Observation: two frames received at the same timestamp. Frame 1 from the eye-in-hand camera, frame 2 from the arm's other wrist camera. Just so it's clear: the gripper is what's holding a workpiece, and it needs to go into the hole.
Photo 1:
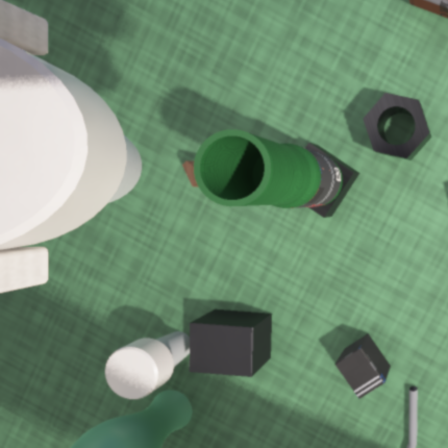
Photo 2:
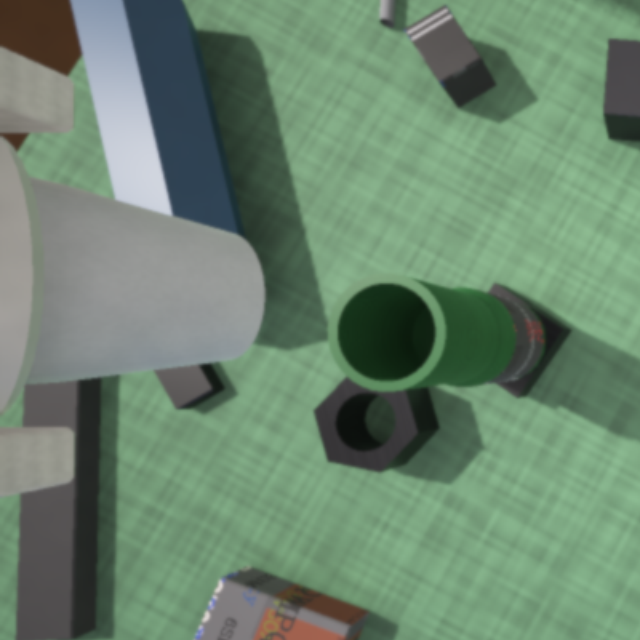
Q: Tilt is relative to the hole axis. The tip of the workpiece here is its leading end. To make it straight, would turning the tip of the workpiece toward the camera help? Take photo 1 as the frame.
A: Yes
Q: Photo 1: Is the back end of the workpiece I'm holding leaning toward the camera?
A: Yes.
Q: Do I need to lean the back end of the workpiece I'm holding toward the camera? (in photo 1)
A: No.
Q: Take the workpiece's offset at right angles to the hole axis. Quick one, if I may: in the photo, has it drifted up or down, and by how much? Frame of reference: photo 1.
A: Down, 4.2 mm
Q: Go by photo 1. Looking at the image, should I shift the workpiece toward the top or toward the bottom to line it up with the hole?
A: Shift it toward the top of the image.
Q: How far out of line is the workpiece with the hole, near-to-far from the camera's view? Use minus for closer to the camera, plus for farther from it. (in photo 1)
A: +3.2 mm
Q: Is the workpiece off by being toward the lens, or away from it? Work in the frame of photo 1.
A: Away from the lens, 3.2 mm.
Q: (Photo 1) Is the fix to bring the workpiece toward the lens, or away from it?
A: Toward the lens, 3.2 mm.
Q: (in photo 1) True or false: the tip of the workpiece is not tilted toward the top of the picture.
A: True
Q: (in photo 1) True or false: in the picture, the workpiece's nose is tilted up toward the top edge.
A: False
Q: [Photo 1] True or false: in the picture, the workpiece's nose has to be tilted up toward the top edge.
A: True
